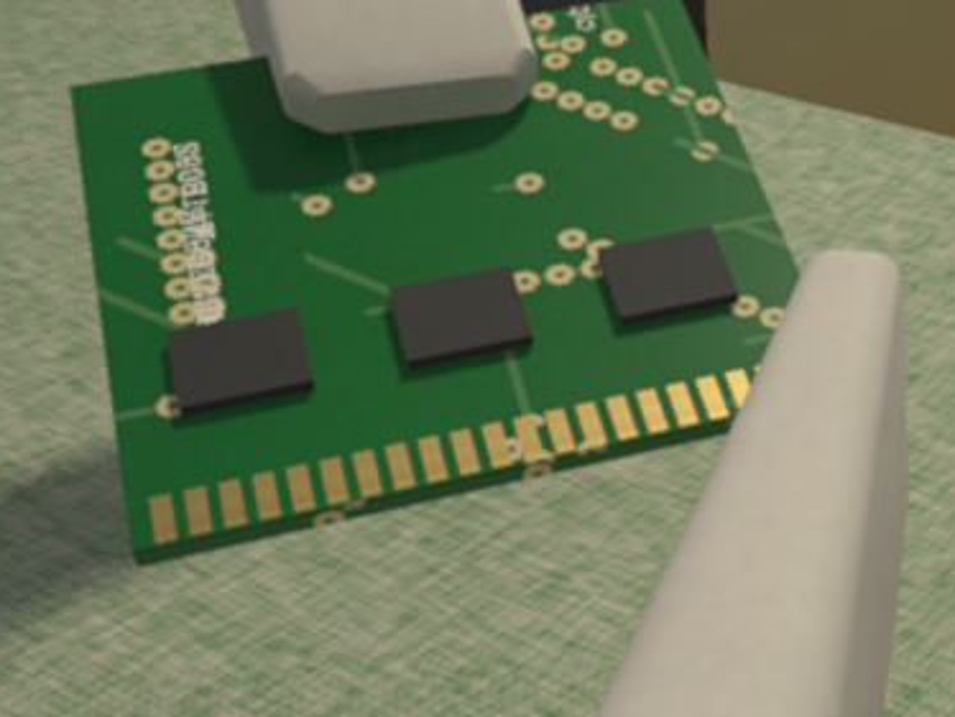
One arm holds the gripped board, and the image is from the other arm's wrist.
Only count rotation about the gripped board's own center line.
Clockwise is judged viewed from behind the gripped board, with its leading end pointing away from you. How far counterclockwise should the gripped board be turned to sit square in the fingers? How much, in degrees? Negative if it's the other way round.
5

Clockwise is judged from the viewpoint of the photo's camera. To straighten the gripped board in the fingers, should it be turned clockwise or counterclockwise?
clockwise

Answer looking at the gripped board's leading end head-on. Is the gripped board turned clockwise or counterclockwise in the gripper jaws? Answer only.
counterclockwise
